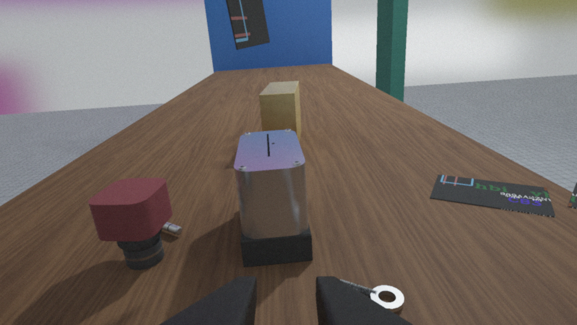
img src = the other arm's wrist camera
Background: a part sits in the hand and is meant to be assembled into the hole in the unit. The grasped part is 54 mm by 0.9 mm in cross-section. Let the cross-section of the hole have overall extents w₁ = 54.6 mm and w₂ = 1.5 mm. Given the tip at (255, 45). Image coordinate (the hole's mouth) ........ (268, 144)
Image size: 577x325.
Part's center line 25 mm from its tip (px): (246, 2)
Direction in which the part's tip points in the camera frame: [0.17, 0.92, 0.34]
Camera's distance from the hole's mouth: 24.9 cm
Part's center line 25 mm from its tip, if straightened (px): (251, 2)
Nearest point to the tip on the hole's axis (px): (259, 45)
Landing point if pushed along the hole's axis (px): (264, 147)

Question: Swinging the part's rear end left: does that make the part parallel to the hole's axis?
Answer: No

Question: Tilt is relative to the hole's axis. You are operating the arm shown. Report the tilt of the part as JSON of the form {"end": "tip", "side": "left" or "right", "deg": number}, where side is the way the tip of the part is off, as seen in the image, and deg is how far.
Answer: {"end": "tip", "side": "right", "deg": 6.2}

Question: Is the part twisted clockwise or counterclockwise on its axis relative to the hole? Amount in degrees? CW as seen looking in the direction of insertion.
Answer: Clockwise, 21.1°

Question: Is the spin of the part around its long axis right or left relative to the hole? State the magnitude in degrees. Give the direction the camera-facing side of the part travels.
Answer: Left, 21.1°

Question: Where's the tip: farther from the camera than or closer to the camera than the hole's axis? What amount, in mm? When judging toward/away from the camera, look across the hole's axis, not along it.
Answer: Hard to tell from this view: somewhere between 9.0 mm closer and 2.0 mm farther. A closer look or another angle would help.
